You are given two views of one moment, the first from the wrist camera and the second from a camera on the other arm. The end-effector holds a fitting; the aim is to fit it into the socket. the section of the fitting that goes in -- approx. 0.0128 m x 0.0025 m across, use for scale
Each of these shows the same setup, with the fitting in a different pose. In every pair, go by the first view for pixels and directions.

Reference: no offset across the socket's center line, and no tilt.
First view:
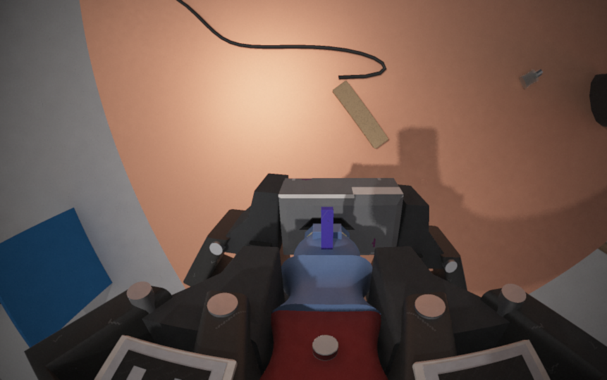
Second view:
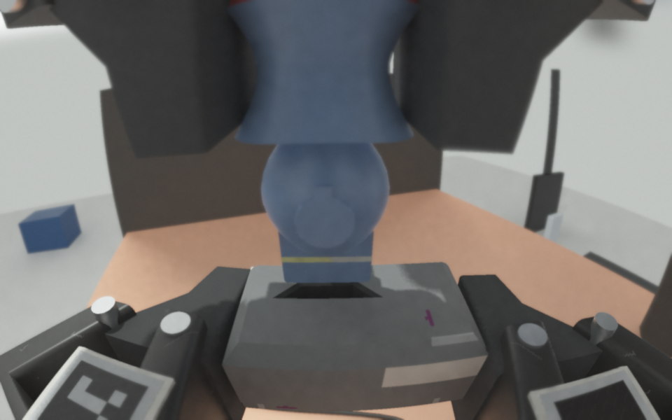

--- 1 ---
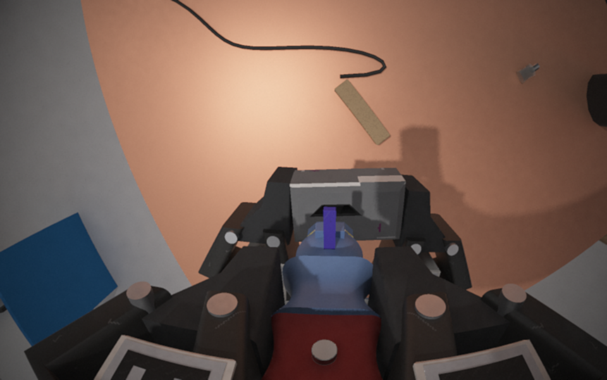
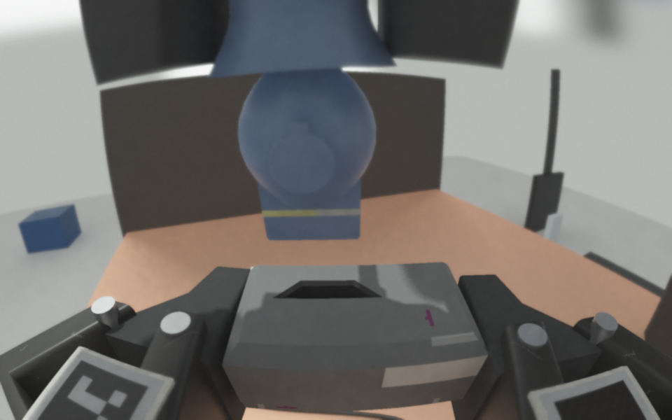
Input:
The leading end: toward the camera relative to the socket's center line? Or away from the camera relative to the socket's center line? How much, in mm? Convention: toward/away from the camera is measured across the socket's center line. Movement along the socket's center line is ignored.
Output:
toward, 0.4 mm

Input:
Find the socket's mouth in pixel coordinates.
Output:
(335, 210)

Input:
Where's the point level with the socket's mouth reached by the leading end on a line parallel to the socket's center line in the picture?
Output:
(330, 209)

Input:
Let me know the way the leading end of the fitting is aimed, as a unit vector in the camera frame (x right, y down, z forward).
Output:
[0.09, -0.42, 0.90]

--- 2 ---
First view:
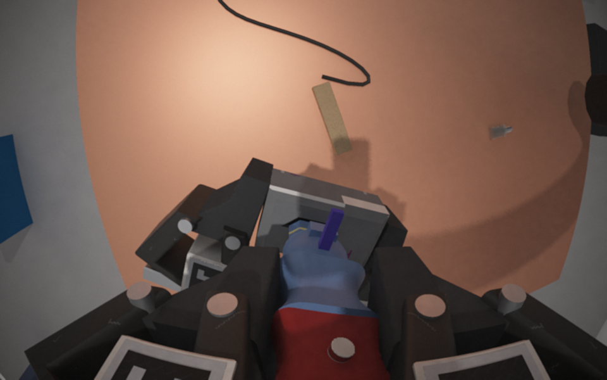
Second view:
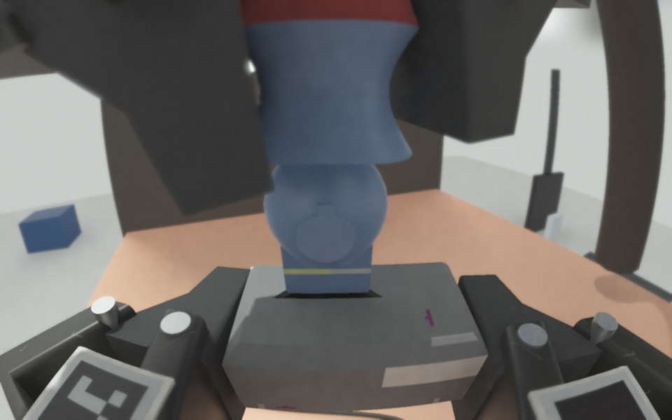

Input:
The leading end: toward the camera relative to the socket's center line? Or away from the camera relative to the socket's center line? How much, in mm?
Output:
toward, 0.1 mm

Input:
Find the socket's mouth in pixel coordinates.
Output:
(311, 226)

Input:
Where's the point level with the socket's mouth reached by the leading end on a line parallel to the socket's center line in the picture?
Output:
(311, 226)

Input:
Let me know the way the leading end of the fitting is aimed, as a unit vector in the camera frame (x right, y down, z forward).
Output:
[-0.05, -0.41, 0.91]
